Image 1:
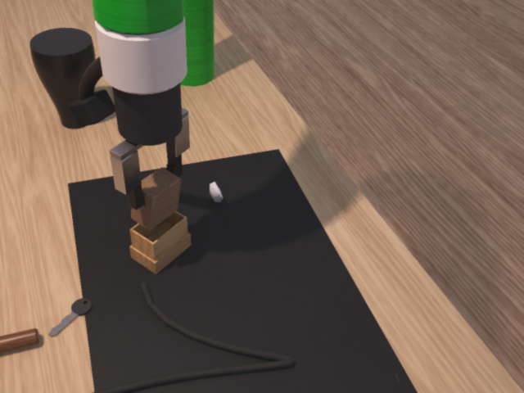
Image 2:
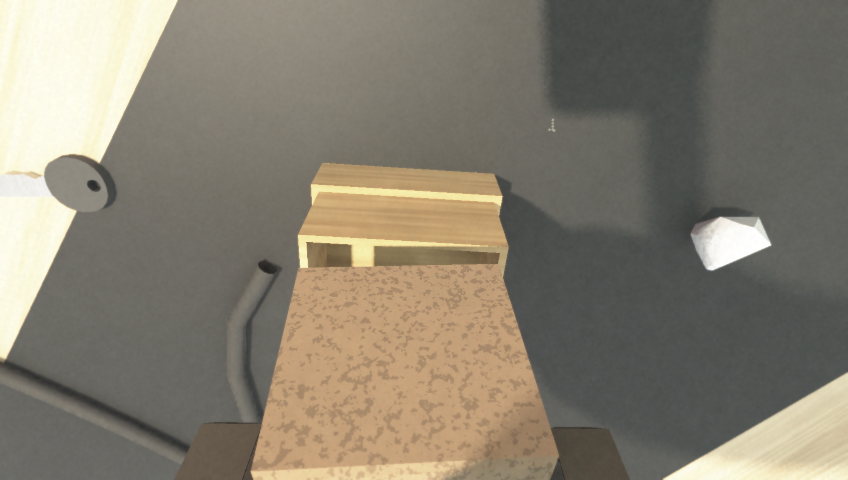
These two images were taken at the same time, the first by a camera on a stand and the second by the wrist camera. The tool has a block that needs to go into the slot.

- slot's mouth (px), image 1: [158, 223]
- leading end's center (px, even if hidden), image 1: [154, 214]
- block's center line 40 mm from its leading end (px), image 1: [157, 185]
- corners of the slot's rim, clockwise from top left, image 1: [132, 229], [164, 205], [184, 217], [153, 242]
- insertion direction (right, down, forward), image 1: [-0.06, 0.75, 0.66]
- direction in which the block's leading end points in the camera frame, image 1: [-0.18, 0.73, 0.66]
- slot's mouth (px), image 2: [401, 296]
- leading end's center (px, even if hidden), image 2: [399, 305]
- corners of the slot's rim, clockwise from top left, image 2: [306, 241], [500, 252], [483, 344], [312, 336]
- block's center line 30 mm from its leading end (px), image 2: [404, 426]
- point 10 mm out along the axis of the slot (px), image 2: [399, 322]
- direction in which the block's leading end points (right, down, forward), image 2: [-0.07, -0.59, 0.81]
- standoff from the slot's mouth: 9.8 mm
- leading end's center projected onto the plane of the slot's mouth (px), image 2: [401, 281]
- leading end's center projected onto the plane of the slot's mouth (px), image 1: [155, 221]
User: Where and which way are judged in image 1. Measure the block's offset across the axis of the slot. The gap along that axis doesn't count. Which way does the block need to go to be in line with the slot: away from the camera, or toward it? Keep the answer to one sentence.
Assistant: It needs to go toward the camera.
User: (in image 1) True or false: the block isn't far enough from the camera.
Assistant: False
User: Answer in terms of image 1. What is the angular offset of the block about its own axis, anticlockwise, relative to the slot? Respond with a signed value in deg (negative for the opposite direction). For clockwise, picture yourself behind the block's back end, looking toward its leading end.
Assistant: 2
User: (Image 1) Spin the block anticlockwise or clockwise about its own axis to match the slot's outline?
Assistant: clockwise
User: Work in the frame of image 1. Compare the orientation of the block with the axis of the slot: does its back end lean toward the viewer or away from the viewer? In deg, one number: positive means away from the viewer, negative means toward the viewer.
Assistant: -2
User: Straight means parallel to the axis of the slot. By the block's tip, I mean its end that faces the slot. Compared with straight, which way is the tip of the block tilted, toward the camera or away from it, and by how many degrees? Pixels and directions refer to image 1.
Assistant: Away from the camera, 2°
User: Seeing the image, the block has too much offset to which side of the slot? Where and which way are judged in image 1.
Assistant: The left
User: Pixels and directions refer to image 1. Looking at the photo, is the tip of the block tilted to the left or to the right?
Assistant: To the left.
